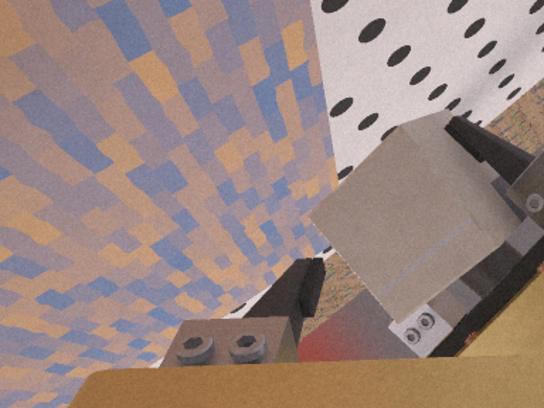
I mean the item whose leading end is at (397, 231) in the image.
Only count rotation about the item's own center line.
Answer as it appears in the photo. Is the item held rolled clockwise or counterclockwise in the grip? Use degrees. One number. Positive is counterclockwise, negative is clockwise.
-9

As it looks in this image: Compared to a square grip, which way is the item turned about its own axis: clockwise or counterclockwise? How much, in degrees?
9° clockwise

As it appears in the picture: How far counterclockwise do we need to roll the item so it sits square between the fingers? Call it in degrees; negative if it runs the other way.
9
